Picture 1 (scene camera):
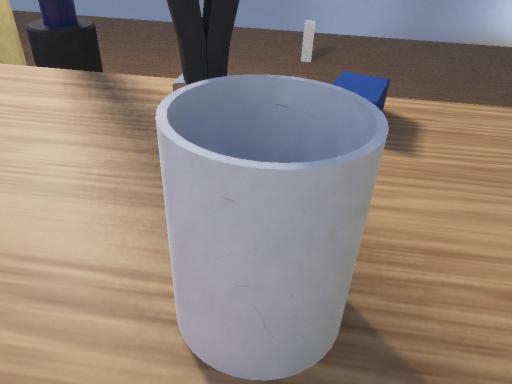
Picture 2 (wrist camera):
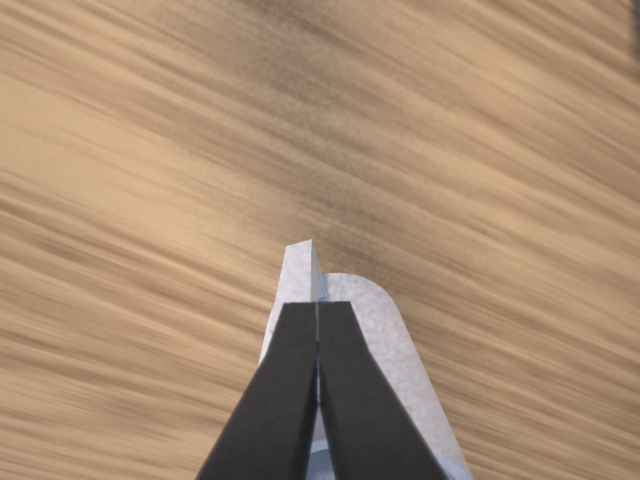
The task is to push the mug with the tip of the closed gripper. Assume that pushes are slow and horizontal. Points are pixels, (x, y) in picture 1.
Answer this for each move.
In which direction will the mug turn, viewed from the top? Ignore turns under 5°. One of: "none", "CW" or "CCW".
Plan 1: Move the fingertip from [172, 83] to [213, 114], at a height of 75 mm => none
